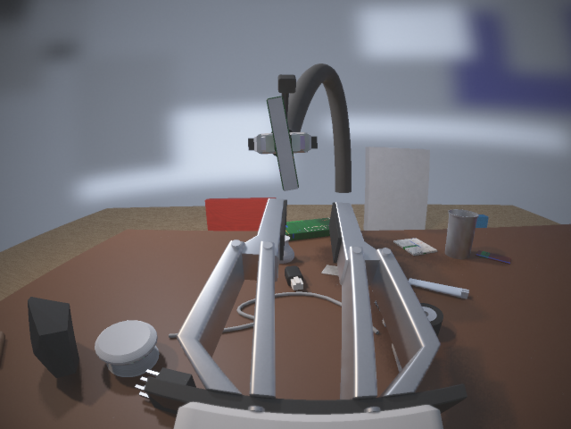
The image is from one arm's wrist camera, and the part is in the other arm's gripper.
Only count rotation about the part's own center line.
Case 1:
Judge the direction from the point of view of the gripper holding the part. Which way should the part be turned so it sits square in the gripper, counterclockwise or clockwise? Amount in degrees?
Counterclockwise, 8.5 deg
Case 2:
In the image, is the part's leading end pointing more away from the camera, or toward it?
Toward
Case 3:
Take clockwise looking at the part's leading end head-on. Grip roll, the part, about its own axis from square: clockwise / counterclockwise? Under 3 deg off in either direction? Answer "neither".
Counterclockwise
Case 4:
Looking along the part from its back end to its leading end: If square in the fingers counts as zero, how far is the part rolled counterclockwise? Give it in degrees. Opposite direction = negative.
-8.5
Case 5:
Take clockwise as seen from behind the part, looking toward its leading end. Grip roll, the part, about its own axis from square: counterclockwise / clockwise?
Clockwise
